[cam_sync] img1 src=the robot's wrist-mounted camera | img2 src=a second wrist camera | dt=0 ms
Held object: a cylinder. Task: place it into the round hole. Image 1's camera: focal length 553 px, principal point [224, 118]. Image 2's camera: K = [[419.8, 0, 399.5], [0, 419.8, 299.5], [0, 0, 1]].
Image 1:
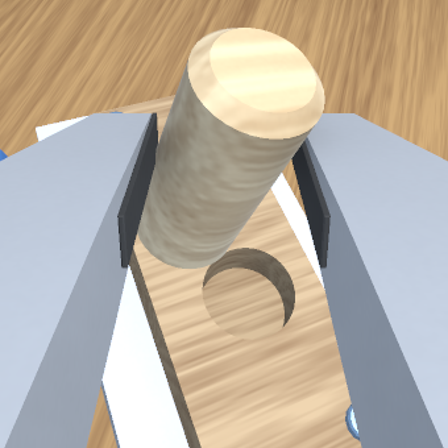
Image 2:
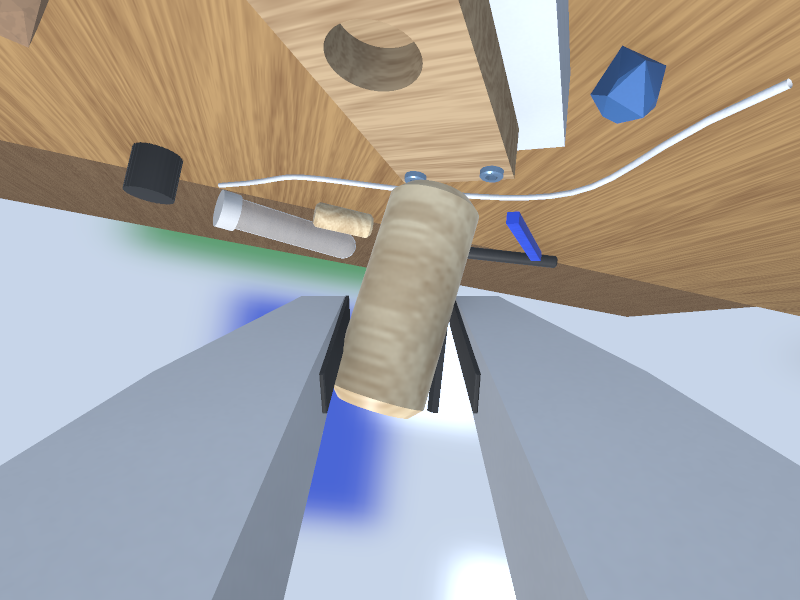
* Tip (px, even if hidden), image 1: [182, 225]
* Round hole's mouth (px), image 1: [249, 291]
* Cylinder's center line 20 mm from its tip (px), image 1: [216, 160]
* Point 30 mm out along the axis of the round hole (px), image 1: [279, 220]
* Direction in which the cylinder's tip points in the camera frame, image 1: [-0.29, 0.60, 0.75]
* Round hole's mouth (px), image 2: [373, 59]
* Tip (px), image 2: [437, 197]
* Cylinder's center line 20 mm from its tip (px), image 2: [405, 300]
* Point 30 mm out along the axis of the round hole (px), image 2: [350, 207]
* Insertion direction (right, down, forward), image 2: [0.13, -0.98, 0.14]
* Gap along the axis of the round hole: 26.1 mm
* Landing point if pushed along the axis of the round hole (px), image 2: [452, 69]
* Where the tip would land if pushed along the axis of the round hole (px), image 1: [173, 287]

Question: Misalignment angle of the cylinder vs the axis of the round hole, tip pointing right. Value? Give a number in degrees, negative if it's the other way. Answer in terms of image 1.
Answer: -9

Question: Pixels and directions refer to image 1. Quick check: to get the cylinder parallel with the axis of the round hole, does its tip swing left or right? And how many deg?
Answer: 9° right

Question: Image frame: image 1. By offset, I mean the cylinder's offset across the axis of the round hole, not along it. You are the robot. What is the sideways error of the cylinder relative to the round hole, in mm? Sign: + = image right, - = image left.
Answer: -15.0 mm

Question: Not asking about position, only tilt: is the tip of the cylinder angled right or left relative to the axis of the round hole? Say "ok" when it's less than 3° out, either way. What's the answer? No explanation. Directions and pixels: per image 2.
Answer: Right

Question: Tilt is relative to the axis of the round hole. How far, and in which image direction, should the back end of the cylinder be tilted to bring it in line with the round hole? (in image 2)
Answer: 10° to the right
